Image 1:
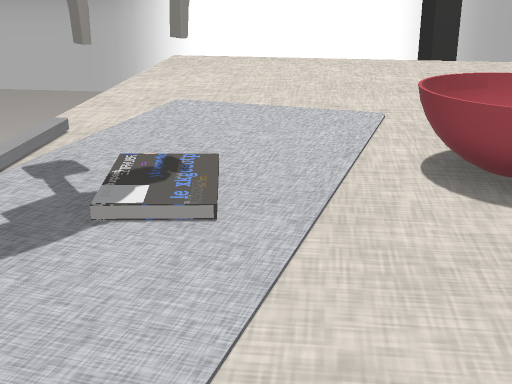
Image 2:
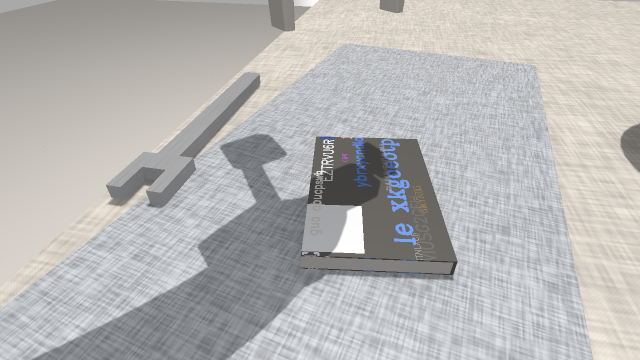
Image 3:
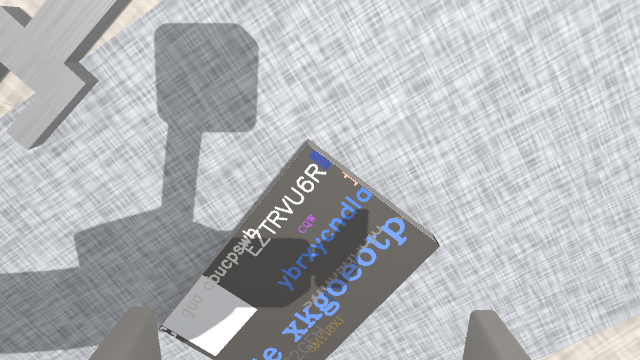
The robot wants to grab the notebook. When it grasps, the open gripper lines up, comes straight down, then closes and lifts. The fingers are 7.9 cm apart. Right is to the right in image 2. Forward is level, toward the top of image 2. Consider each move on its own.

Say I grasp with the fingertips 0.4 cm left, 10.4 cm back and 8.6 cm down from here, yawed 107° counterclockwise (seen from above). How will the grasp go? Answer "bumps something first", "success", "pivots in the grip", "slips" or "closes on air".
closes on air

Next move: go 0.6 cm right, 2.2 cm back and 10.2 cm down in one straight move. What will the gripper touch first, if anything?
The notebook

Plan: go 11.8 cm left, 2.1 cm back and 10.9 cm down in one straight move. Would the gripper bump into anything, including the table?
Yes
